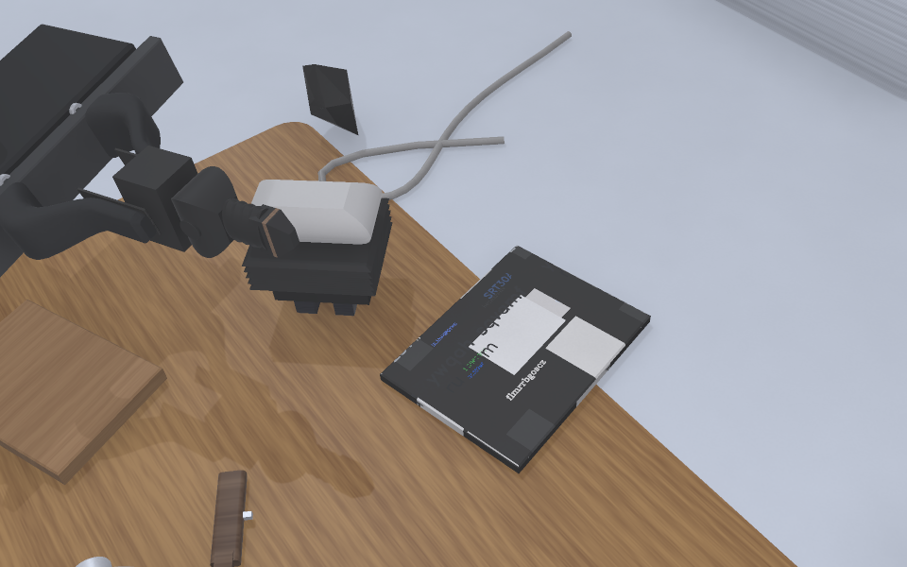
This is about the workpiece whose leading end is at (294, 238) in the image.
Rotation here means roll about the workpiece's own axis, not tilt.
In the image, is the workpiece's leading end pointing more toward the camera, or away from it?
toward

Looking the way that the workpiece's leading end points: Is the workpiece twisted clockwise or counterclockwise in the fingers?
counterclockwise
